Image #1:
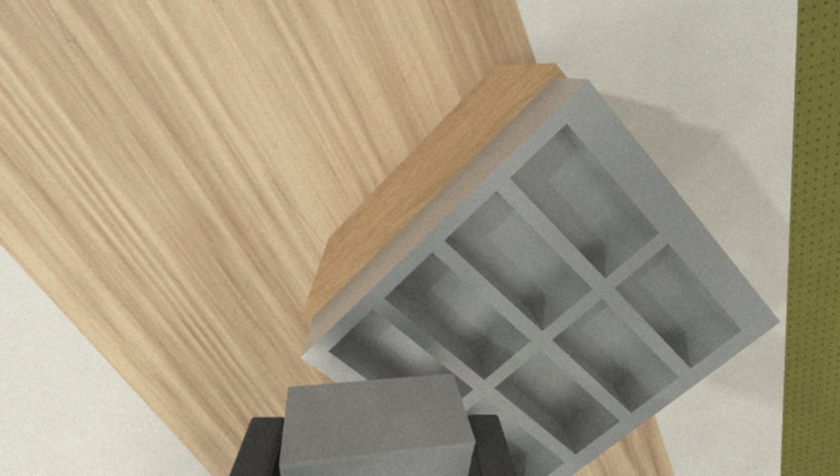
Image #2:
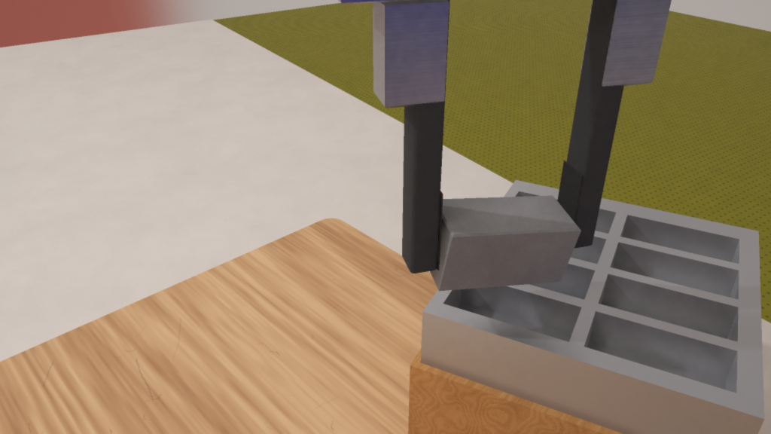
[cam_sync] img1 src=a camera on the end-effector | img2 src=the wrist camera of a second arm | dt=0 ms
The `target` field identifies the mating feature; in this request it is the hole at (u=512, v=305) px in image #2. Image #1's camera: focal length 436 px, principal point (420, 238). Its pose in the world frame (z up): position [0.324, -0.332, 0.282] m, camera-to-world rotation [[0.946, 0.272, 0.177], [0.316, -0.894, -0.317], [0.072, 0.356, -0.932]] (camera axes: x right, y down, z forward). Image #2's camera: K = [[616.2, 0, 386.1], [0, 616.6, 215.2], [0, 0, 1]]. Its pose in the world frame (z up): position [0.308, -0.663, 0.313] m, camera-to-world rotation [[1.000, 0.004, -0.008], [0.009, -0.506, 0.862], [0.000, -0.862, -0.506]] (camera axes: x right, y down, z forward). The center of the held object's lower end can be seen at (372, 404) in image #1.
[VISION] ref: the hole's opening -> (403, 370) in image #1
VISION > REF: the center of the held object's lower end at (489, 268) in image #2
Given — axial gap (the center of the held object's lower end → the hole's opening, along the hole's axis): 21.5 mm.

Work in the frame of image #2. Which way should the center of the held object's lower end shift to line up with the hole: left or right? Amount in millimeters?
Right, 11.6 mm

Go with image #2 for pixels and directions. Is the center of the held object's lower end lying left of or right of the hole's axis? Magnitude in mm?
Left, 11.6 mm

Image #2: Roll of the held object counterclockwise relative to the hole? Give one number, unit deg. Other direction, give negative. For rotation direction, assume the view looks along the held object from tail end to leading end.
42

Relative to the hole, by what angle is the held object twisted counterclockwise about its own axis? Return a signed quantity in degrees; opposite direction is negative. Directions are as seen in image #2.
42

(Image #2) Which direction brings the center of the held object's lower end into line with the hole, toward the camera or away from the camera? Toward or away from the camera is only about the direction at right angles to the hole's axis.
Away

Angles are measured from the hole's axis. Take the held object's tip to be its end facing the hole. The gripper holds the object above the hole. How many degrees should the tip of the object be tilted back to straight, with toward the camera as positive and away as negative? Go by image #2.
+3°

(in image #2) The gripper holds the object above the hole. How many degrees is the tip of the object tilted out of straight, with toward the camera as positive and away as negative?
-3°

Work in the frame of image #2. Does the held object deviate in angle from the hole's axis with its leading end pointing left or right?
Left

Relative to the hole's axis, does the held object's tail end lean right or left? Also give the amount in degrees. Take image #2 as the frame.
Right, 9°
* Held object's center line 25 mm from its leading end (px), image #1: (379, 468)
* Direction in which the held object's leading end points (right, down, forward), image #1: [-0.18, -0.47, 0.87]
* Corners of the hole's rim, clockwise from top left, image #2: (462, 273), (581, 307), (569, 342), (442, 303)
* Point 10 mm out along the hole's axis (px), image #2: (514, 287)
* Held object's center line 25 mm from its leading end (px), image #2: (503, 222)
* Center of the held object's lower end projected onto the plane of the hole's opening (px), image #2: (485, 306)
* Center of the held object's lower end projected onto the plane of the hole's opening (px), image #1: (374, 366)

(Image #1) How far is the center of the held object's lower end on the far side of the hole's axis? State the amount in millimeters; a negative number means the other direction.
-2.7

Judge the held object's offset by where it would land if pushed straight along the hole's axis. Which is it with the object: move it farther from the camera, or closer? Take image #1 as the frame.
Move it farther from the camera, 2.7 mm.

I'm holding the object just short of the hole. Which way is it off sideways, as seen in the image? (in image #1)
Left.

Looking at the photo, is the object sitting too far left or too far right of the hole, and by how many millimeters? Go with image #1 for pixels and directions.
Too far left, 11.8 mm
